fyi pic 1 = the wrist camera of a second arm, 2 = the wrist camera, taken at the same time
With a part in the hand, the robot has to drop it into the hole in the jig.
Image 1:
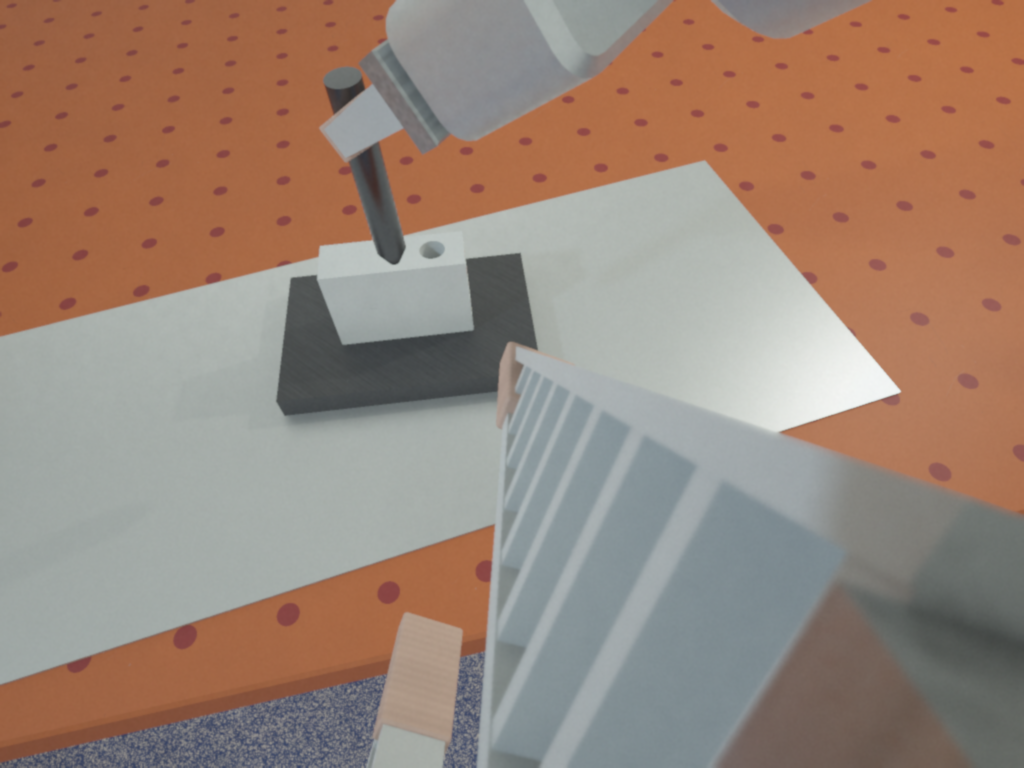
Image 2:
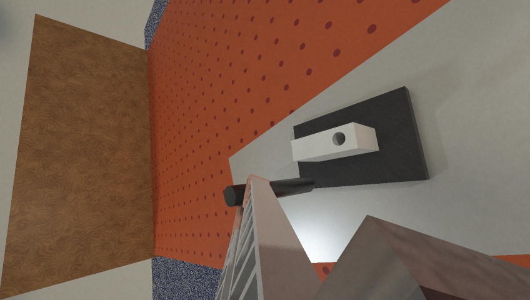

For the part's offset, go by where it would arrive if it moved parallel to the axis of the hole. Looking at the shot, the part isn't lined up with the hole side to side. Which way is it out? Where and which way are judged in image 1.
Left
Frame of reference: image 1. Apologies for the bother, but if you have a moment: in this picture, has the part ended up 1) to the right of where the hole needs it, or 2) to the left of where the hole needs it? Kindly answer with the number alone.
2
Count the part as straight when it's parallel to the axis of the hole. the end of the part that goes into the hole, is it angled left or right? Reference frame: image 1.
right
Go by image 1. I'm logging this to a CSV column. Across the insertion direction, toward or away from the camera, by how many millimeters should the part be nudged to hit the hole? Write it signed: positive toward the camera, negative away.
-38
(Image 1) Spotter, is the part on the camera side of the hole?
Yes
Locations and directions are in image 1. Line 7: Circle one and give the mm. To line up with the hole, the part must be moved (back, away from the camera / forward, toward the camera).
Back, away from the camera, 38 mm
